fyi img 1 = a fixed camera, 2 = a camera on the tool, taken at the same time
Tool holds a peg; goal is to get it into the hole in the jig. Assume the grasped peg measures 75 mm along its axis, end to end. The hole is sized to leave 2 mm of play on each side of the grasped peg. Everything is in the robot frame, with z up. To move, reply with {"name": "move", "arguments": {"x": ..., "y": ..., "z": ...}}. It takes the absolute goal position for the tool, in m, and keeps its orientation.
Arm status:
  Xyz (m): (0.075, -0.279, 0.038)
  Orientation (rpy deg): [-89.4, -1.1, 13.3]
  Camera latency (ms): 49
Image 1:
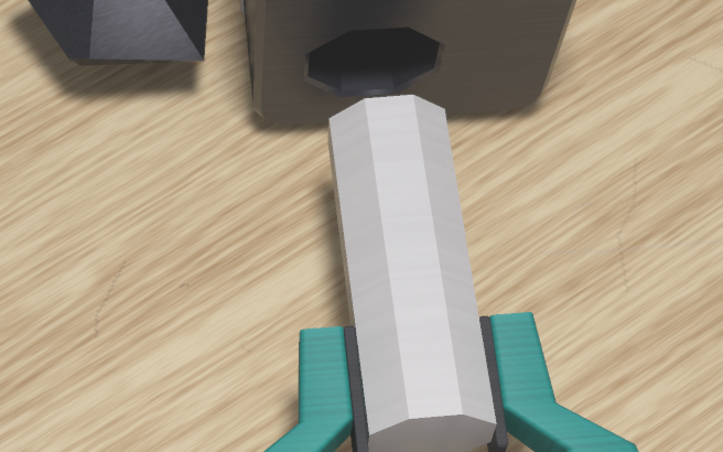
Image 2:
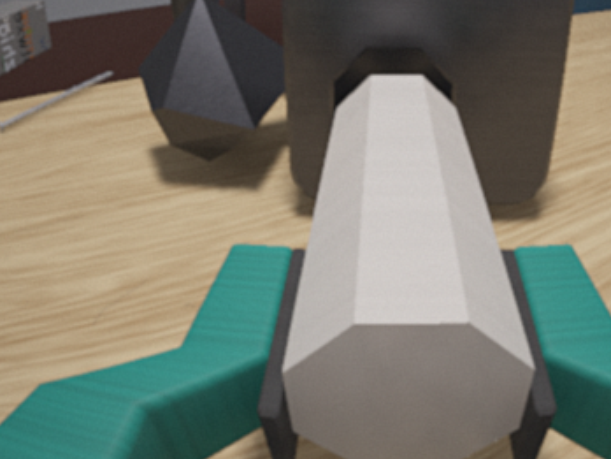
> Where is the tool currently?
(0.075, -0.279, 0.038)
